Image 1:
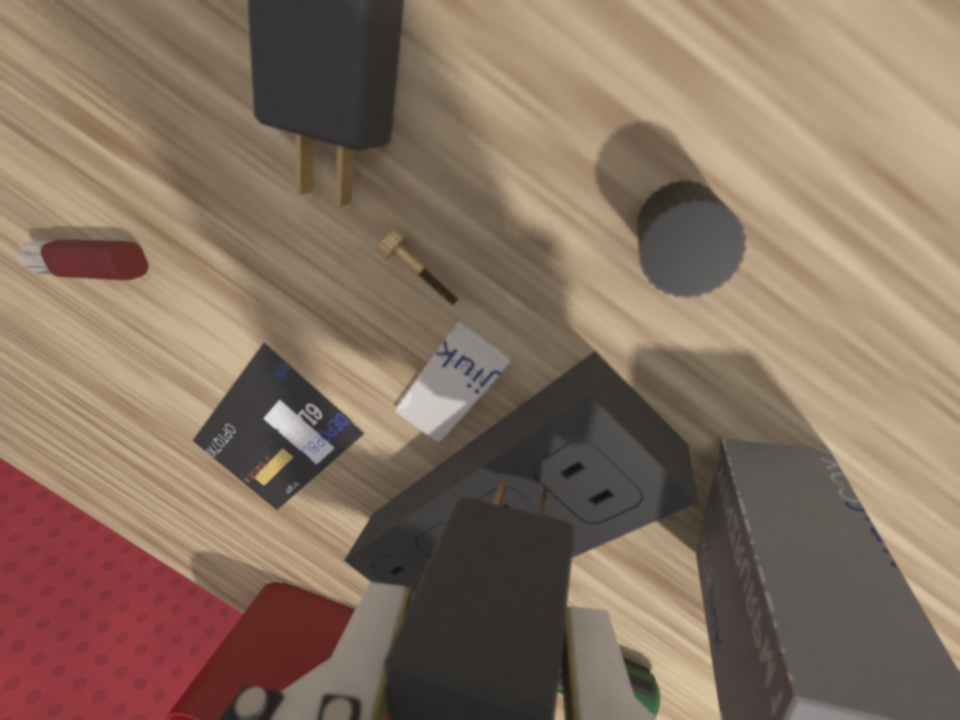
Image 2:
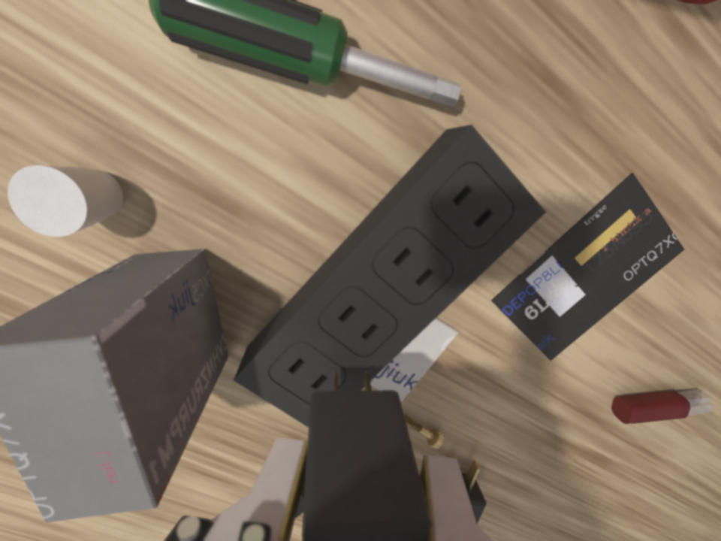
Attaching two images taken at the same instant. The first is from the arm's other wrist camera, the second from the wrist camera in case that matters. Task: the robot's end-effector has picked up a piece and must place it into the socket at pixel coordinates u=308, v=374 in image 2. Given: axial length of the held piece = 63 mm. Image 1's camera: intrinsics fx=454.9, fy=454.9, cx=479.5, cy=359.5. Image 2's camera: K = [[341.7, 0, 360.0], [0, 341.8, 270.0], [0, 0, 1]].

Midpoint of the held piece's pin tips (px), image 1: (523, 491)
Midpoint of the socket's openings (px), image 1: (586, 484)
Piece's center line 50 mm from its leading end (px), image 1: (480, 651)
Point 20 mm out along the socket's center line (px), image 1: (580, 537)
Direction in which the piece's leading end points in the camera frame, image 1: [0.26, -0.40, 0.88]
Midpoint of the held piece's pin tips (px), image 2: (351, 376)
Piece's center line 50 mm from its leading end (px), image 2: (361, 500)
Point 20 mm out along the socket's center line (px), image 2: (305, 407)
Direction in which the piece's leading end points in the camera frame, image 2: [-0.09, -0.40, 0.91]
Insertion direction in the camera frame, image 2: [-0.10, -0.33, 0.94]
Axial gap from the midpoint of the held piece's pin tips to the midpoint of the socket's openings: 6 mm
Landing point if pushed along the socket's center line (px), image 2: (350, 368)
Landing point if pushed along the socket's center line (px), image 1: (527, 477)
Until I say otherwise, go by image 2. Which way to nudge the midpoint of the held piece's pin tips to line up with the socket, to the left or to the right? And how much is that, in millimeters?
Left, 18 mm
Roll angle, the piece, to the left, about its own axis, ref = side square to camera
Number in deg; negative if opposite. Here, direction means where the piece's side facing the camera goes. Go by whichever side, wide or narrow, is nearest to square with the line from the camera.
-7
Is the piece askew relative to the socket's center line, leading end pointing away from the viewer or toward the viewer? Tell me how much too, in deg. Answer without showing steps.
Toward, 5°
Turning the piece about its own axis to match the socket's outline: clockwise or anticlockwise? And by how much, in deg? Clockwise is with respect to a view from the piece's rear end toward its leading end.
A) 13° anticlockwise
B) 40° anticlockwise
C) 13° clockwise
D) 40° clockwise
D
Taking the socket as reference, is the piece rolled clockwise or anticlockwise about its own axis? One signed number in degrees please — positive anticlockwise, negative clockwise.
+40
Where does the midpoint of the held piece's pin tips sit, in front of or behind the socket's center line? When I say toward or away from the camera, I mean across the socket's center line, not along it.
In front
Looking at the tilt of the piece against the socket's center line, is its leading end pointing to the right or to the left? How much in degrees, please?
Right, 1°
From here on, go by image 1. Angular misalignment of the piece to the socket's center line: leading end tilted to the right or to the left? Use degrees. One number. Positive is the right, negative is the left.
0
